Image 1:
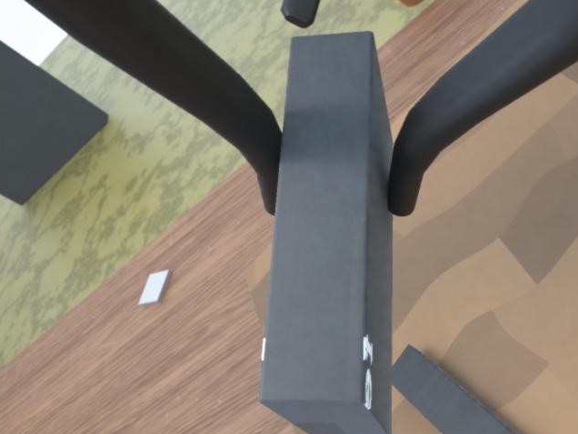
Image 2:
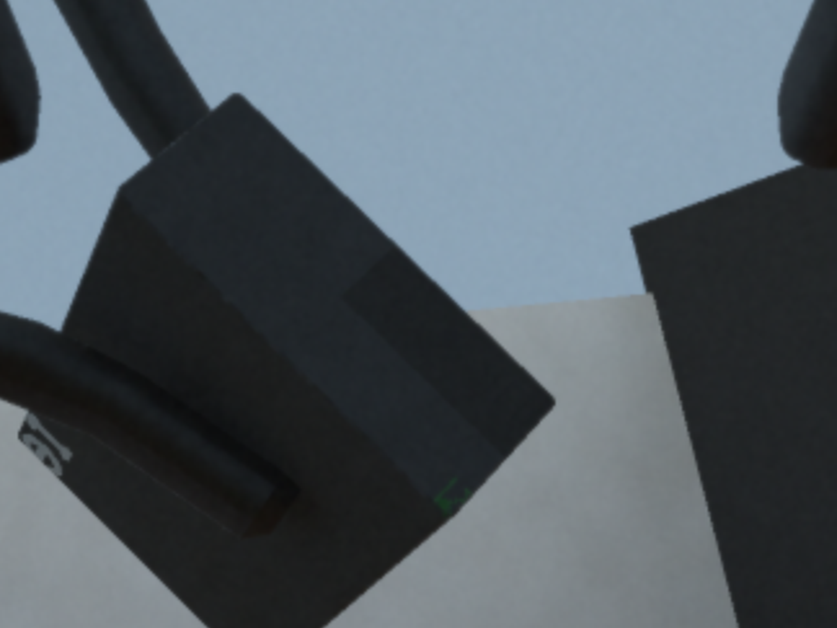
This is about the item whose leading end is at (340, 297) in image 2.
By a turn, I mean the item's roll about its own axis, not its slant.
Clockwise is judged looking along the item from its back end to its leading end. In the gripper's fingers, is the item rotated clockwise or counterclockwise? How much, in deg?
Counterclockwise, 9.8°
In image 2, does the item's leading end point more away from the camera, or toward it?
Toward
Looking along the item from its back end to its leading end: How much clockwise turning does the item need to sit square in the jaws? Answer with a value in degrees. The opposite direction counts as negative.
9.8
